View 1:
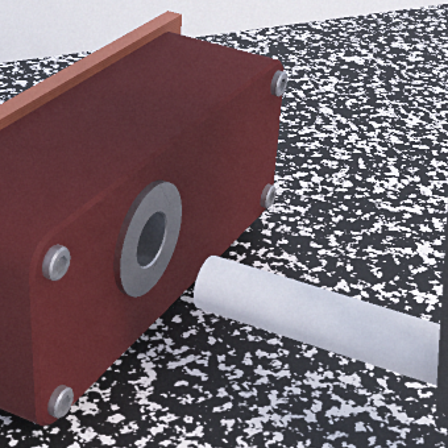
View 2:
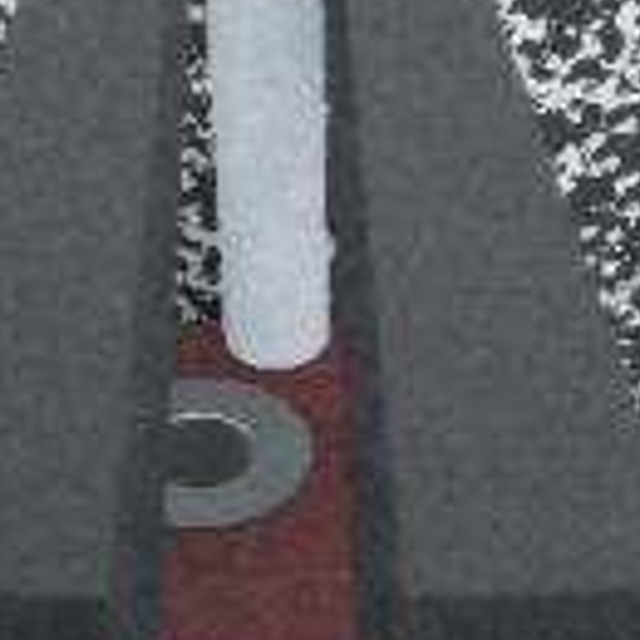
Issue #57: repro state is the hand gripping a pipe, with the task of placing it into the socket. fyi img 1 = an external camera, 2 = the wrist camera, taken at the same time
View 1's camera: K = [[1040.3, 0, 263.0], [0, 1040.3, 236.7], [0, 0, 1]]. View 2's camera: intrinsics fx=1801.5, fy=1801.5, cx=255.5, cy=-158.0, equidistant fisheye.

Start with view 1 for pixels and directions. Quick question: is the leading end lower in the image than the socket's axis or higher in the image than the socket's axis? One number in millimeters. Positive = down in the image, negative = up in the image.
4.2
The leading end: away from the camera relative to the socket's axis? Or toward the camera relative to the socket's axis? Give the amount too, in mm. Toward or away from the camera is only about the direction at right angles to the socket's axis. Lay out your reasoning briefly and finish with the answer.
View 1: leading end at [206, 281], socket at [152, 239]
View 2: leading end at [276, 334], socket at [200, 449]
Let g be the gap along the axis, d the offset away from view 1's camera, and s the offset downward in view 1
s ≈ 4.2 mm
In view 1 it looks 11.8 mm out along the axis: 0.91 g + 0.42 d = 11.8
In view 2 it looks 8.1 mm across the axis (right is positive): -0.76 d + 0.65 s = 8.1
Solving: g = 16.2 mm, d = -7.1 mm
So: Toward, 7.1 mm
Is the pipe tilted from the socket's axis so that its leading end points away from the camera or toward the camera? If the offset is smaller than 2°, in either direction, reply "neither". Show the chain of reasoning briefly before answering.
If it were straight, the pipe would be seen about 69° from end-on
It's seen about 69° from end-on
Its back end leans 69 - 69 = 0°
So: neither
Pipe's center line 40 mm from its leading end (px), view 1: [413, 347]
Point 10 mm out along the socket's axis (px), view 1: [197, 254]
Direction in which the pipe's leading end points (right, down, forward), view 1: [-0.91, -0.27, 0.32]
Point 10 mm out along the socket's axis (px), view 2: [196, 377]
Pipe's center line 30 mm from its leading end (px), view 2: [266, 78]
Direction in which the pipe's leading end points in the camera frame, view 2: [0.04, 0.91, 0.41]
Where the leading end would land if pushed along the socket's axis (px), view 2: [278, 454]
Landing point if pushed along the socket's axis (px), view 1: [130, 255]
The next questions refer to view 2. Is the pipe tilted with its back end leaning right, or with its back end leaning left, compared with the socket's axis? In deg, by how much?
Left, 1°
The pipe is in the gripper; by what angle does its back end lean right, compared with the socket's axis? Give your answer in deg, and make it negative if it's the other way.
-1
